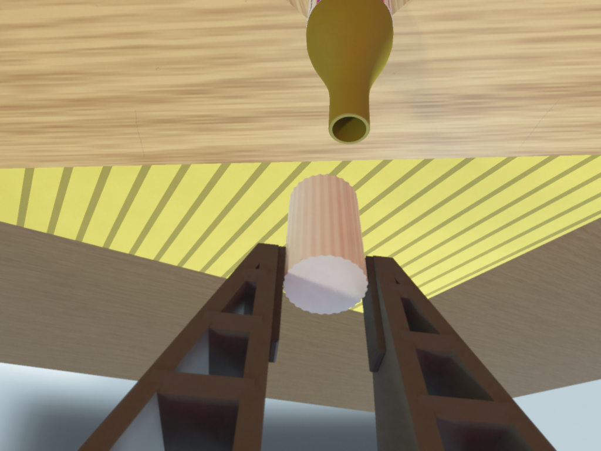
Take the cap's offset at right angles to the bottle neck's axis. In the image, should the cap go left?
No
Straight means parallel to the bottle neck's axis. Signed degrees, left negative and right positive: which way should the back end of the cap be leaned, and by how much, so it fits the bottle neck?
-3°
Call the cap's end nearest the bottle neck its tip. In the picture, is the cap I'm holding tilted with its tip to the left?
Yes
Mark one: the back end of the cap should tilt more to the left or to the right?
left
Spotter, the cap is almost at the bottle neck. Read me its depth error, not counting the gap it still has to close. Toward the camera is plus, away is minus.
-2.4 mm
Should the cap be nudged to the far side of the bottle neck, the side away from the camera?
No
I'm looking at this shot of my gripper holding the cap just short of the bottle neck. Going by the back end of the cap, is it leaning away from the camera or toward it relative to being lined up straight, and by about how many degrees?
Toward the camera, 16°
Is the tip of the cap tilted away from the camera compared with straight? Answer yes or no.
yes
